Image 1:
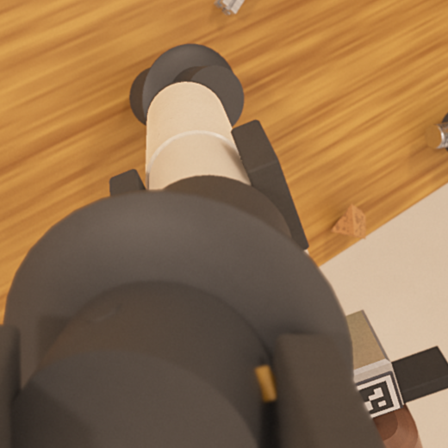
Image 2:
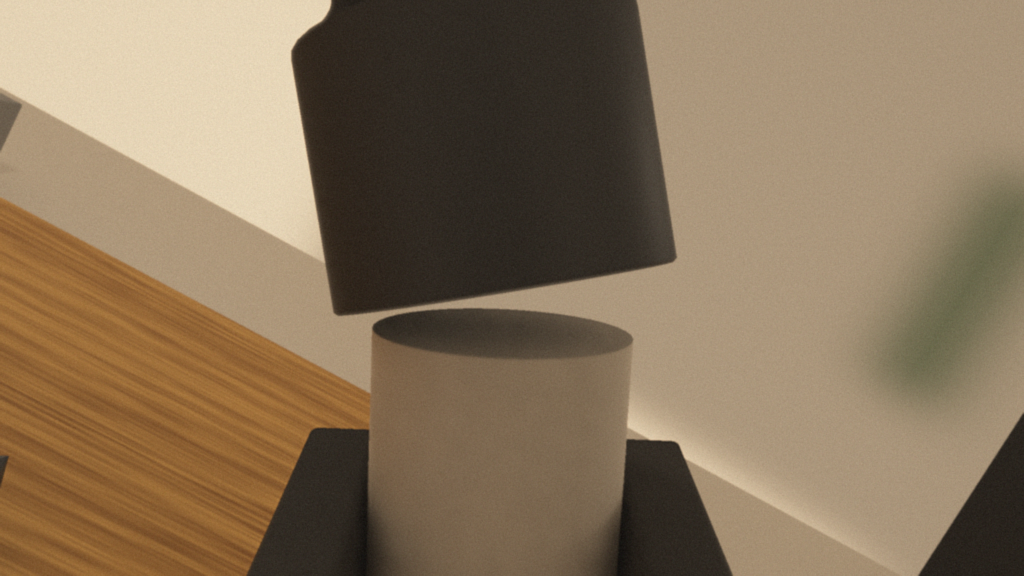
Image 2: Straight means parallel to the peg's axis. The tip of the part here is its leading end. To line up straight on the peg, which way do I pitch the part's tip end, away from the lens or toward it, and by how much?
Away from the lens, 6.4°
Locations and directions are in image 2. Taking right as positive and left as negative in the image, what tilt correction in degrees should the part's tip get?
-11.9°
